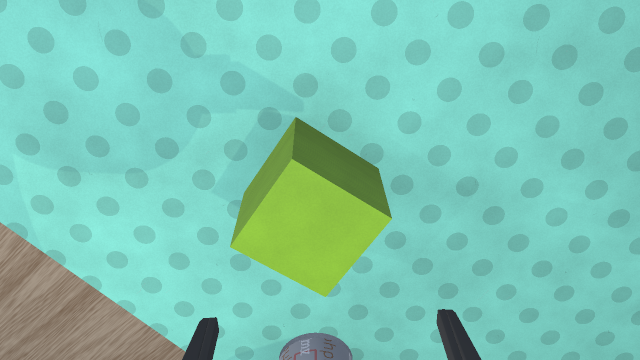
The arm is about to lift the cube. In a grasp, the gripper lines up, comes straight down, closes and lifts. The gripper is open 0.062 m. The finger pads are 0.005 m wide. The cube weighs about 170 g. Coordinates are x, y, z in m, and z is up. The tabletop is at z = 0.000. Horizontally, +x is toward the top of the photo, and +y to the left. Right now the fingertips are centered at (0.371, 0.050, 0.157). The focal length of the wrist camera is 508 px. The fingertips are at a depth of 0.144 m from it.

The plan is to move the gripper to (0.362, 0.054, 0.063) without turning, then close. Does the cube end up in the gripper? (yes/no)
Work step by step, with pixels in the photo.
Open fingertips: (246, 195) and (381, 190)
Their height above the table: 0.063 m
Way in: clear.
Between the pads: nothing. They close 0.006 m short of it.
Answer: no
